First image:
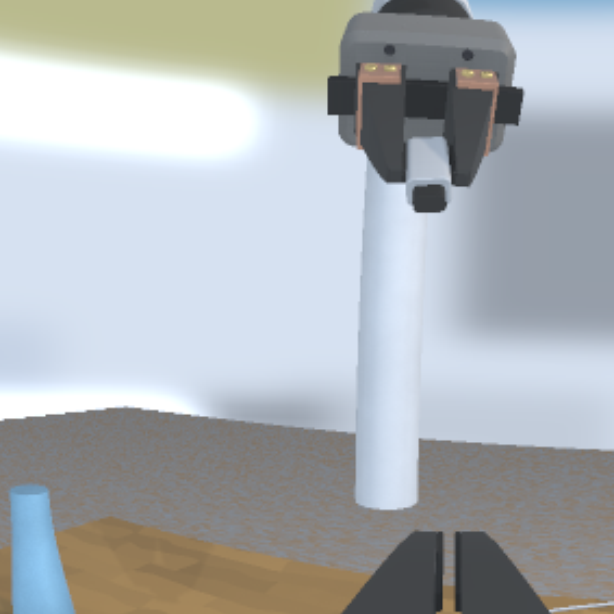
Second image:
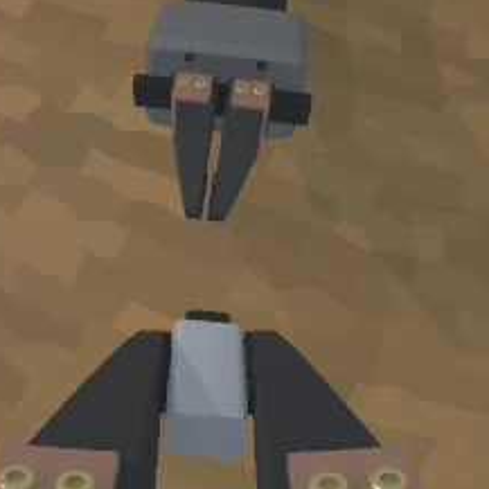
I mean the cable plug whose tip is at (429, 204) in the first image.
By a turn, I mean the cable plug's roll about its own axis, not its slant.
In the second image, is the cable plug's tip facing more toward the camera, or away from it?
Away
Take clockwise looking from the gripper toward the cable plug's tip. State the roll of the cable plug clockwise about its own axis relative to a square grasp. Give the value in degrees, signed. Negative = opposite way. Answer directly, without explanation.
7
